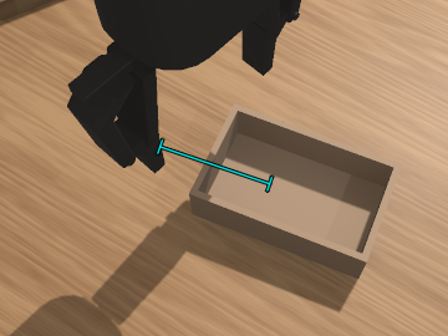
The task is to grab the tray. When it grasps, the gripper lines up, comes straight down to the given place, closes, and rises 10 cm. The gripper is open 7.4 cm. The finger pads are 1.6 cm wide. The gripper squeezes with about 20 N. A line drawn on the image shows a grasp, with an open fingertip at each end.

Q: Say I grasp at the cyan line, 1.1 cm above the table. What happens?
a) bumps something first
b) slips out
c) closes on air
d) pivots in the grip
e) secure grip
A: e
